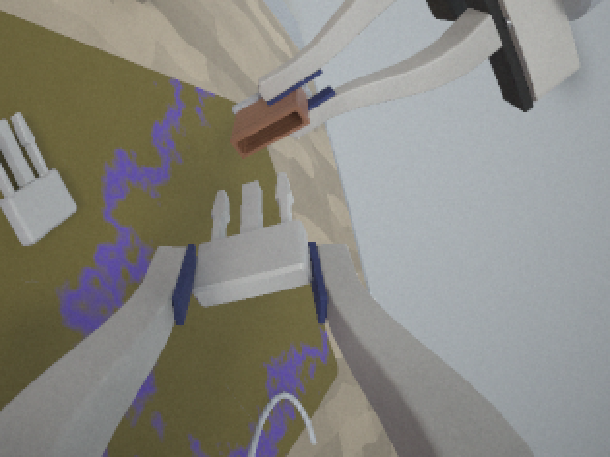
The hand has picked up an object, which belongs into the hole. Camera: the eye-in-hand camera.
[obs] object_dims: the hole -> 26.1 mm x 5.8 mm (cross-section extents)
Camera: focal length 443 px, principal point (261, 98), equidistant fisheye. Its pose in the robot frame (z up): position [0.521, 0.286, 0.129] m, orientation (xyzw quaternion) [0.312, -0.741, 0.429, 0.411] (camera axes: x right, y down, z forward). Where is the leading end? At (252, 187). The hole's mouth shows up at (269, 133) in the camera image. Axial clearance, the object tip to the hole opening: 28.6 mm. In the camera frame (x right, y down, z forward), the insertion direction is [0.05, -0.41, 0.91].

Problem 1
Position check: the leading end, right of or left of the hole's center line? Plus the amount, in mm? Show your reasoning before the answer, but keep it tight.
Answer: Leading end at (252, 187), hole at (269, 133)
Gap along the axis ≈ 28.6 mm
Pushed straight in, it lands at (257, 141)
Its miss has a component of 11.3 px left
Scale that way ≈ 2.75 px/mm
Offset = 11.3 / 2.75 = 4.1 mm
Answer: left, 4.1 mm
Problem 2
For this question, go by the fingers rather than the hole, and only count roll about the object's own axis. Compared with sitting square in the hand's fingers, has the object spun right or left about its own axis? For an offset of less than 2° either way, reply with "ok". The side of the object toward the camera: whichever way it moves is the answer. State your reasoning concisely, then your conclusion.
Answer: Across its leading end, its midline runs from (219, 196) to (286, 177)
Square in the fingers, that would run from (216, 187) to (288, 186)
So it's rolled about 18° left
Answer: left
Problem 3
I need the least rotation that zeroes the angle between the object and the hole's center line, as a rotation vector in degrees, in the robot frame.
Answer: [-3, 0, -1]
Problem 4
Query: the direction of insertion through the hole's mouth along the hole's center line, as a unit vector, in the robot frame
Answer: [0.00, -1.00, -0.07]
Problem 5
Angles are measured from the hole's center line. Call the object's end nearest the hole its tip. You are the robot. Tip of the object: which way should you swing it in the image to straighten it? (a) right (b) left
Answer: a
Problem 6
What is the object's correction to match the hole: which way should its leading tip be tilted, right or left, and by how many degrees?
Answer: Right, 3 degrees
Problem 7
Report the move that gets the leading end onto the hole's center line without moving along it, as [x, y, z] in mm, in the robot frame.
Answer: [1.2, -0.4, 5.6]
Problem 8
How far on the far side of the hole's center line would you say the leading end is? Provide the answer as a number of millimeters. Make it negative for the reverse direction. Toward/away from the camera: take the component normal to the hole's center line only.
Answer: +3.9
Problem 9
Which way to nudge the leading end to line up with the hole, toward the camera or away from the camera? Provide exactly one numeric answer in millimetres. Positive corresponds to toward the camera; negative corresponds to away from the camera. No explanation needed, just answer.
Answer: +3.9
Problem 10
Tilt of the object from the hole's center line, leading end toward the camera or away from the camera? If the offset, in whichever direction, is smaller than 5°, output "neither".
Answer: neither
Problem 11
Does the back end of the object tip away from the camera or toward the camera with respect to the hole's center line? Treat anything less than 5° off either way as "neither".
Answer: neither
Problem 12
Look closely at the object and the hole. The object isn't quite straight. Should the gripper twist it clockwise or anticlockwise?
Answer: anticlockwise
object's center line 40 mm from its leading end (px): (251, 281)
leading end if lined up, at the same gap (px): (266, 177)
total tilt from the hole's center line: 3°
